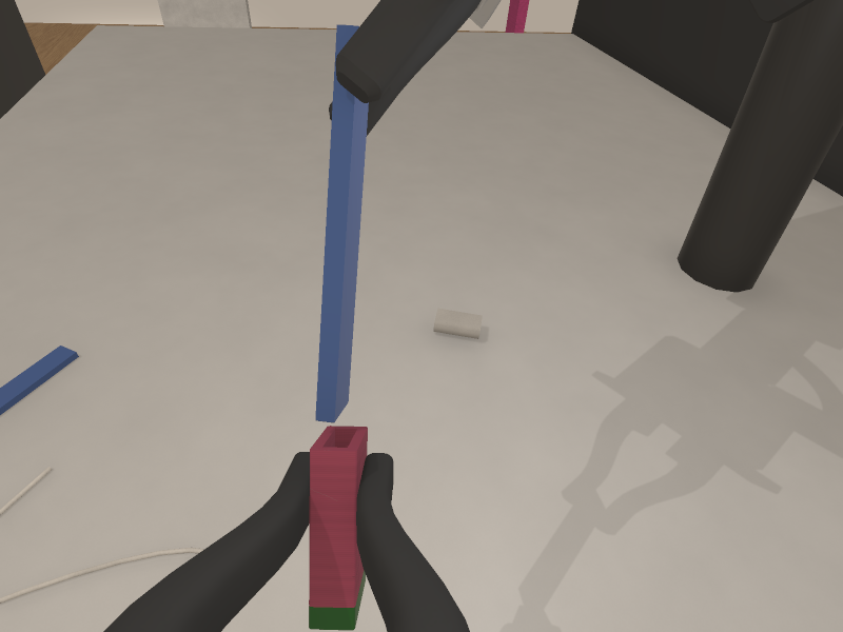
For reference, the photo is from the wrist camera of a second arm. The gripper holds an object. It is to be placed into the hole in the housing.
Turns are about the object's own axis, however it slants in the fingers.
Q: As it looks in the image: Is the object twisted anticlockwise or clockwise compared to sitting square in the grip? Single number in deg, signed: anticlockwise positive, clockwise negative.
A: -18

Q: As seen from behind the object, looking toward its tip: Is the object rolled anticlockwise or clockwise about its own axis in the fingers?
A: Clockwise

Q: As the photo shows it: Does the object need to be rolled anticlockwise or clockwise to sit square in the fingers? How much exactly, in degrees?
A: Anticlockwise, 18°

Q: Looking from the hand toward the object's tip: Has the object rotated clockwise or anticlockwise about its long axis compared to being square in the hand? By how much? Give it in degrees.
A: Clockwise, 18°
